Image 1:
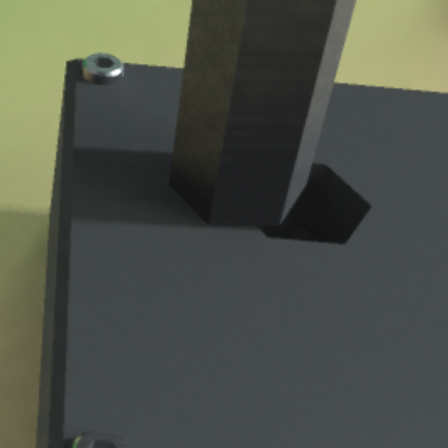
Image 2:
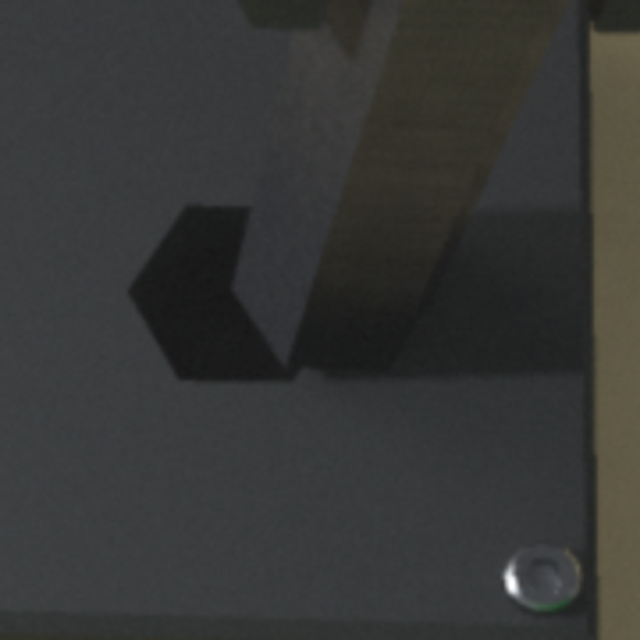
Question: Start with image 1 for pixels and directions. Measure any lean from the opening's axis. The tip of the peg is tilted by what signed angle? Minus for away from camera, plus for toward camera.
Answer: -6°
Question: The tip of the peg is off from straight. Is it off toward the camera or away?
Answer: away
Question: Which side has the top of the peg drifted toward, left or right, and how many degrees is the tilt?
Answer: Left, 4°
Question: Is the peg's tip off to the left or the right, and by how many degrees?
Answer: The right, 4°
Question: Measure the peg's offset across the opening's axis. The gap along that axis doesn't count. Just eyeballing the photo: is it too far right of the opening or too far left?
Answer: It's too far left.
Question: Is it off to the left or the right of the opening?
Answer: left
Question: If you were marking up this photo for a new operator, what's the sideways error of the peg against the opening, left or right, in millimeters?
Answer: Left, 8.4 mm
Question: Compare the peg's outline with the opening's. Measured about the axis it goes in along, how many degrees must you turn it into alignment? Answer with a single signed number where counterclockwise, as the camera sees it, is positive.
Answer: -2 degrees
